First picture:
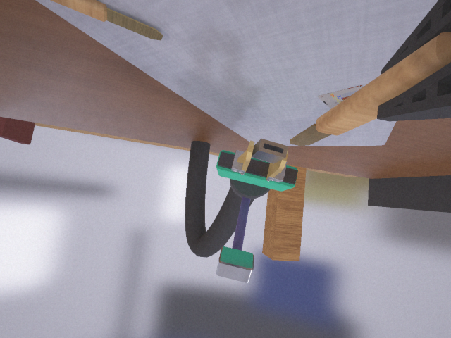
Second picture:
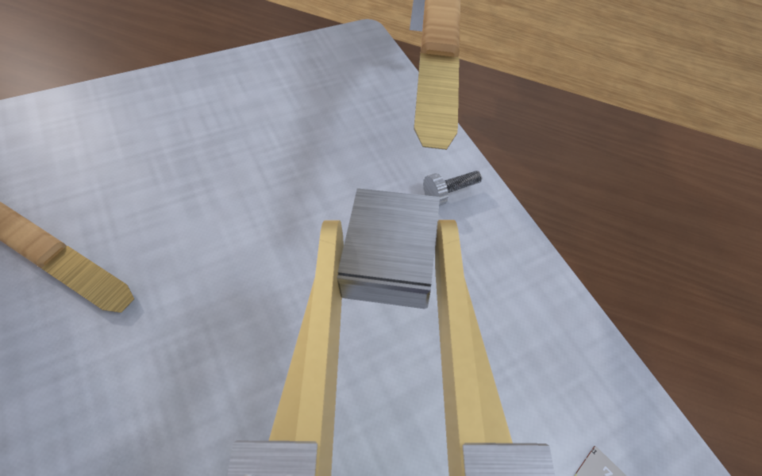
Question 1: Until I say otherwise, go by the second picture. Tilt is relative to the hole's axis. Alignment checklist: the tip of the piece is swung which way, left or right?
right
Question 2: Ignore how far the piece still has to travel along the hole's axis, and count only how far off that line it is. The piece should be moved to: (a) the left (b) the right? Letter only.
a
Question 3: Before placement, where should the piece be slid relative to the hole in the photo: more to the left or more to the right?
It should be slid more to the left.
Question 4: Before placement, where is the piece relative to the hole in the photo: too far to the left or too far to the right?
It's too far to the right.
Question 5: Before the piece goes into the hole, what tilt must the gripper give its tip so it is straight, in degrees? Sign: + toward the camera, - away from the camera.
+3°
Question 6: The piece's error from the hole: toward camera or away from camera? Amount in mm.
Toward camera, 1 mm.
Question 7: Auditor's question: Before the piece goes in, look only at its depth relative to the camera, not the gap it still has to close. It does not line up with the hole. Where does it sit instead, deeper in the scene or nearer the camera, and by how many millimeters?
Nearer the camera, 1 mm
